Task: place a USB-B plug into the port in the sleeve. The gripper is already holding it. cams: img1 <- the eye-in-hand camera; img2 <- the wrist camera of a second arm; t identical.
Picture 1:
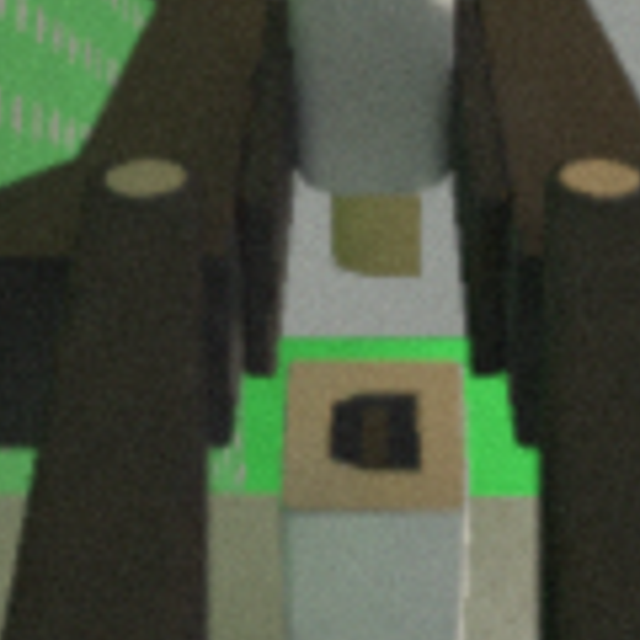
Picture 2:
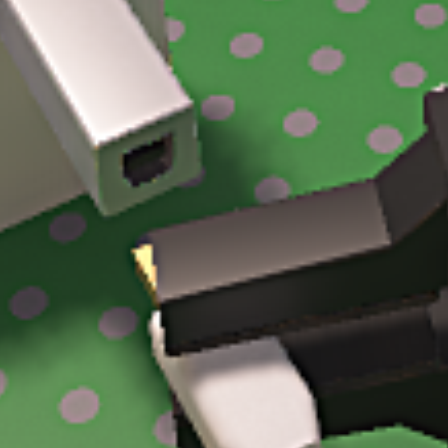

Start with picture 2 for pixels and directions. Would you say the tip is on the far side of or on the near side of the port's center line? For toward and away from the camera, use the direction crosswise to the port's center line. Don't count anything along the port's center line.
near side
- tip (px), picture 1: (376, 244)
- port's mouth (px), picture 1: (374, 431)
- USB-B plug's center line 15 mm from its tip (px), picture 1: (373, 110)
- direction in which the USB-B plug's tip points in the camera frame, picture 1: [0.01, 0.81, 0.59]
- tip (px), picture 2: (160, 255)
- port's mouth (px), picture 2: (149, 161)
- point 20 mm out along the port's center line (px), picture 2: (205, 252)
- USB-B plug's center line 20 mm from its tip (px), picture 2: (220, 356)
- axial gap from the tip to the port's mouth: 17.1 mm
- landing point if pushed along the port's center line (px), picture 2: (114, 177)
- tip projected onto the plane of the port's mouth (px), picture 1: (376, 379)
